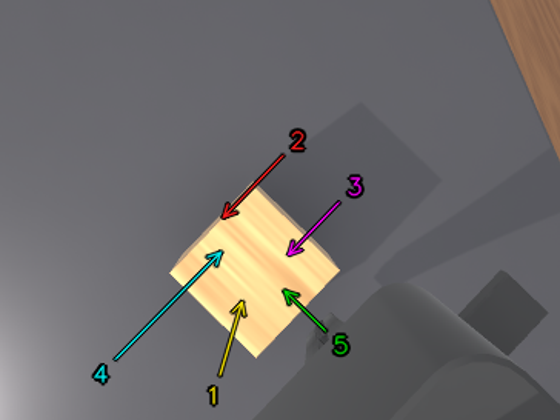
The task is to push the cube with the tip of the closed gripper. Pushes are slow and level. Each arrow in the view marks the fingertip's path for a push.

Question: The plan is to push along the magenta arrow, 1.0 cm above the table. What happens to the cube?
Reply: It slides, and turns clockwise by about 10° (seen from above).
